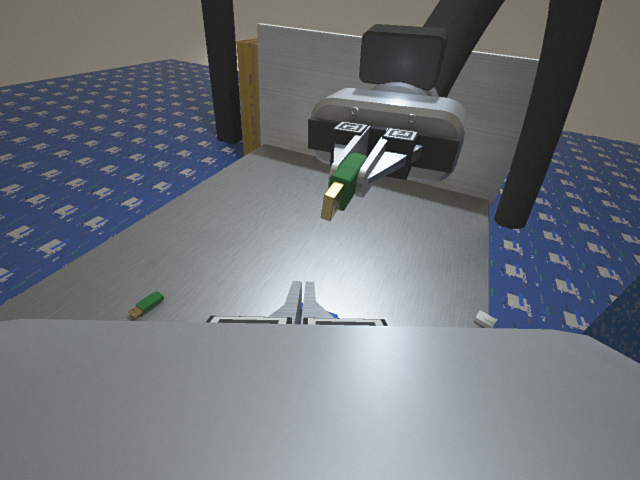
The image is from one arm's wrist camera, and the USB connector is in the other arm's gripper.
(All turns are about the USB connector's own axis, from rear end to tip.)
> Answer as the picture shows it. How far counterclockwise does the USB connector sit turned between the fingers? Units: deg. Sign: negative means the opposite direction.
-7
